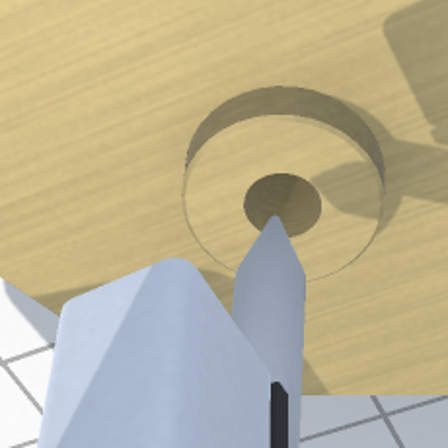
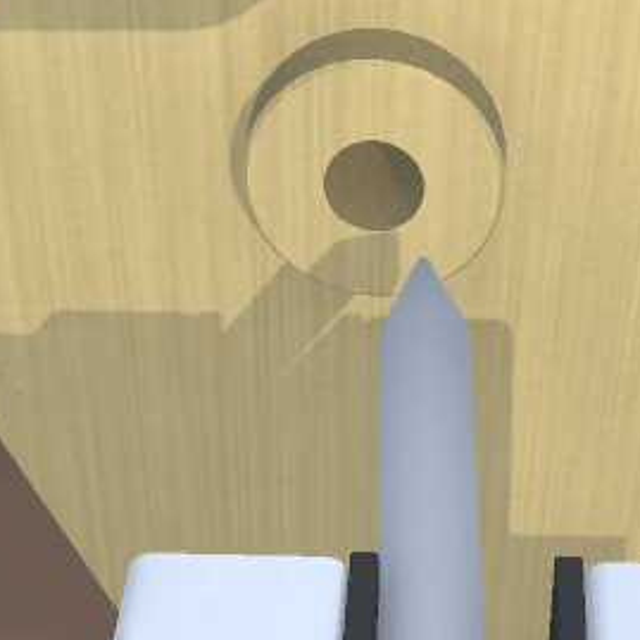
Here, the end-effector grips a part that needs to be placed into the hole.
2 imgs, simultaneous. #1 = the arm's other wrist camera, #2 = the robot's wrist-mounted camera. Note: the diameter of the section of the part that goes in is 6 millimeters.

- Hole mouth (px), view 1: (282, 206)
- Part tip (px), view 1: (275, 219)
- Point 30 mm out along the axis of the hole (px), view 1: (268, 429)
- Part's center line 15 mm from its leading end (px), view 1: (267, 324)
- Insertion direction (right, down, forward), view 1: [0.03, -0.72, 0.69]
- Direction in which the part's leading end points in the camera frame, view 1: [0.03, -0.70, 0.72]
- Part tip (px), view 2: (423, 262)
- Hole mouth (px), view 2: (374, 186)
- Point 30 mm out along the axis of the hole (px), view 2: (353, 440)
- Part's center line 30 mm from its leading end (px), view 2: (429, 551)
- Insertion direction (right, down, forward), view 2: [-0.01, -0.70, 0.72]
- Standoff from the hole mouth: 8 mm
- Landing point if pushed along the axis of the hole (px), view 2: (425, 205)
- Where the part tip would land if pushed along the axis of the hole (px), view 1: (278, 170)

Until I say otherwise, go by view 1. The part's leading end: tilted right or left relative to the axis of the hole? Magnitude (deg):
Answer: 0 degrees

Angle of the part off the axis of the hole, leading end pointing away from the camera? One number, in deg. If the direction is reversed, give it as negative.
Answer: 2

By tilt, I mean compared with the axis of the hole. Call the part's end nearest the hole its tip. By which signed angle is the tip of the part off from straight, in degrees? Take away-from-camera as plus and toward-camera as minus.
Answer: +2°

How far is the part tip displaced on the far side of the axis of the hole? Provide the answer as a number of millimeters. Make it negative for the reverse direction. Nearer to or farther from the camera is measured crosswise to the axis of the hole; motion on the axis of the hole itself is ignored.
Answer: -4

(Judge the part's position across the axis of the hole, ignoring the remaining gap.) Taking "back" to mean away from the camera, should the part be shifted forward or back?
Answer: back
